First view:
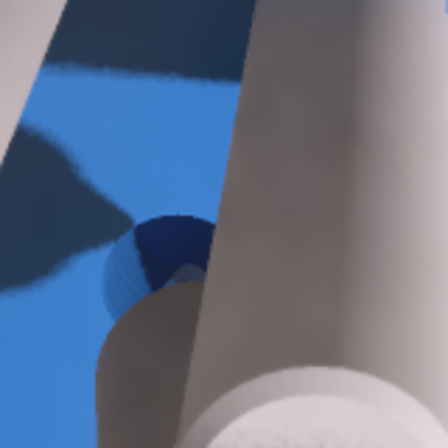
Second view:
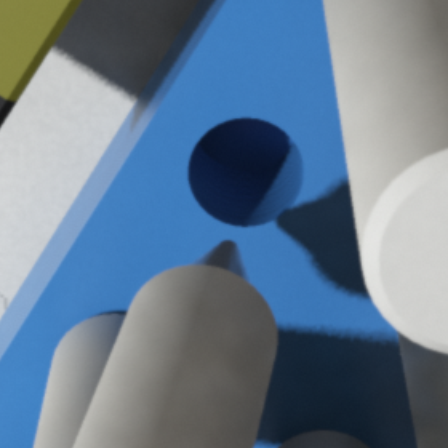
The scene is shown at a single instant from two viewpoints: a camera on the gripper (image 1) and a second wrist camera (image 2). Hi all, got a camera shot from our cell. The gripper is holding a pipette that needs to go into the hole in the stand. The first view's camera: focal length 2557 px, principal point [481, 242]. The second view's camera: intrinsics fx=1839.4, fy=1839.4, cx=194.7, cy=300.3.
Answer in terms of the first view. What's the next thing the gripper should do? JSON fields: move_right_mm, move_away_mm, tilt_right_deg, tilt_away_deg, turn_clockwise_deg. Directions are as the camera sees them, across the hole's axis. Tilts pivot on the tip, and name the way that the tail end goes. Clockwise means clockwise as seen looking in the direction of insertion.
{"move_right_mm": -0.6, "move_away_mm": 5.2, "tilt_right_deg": -6, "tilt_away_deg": 4, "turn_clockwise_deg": 0}
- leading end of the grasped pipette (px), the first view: [189, 279]
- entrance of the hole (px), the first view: [179, 286]
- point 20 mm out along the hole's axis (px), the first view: [156, 400]
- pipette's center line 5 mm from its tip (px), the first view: [192, 304]
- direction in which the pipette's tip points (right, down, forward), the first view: [-0.15, -0.35, 0.92]
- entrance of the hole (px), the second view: [245, 173]
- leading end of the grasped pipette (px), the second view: [228, 250]
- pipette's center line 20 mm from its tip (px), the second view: [199, 340]
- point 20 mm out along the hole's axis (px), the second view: [245, 244]
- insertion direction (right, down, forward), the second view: [0.03, -0.41, 0.91]
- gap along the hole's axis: 9.6 mm
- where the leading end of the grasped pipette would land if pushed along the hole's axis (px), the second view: [228, 215]
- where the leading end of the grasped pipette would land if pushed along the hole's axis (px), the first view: [199, 229]
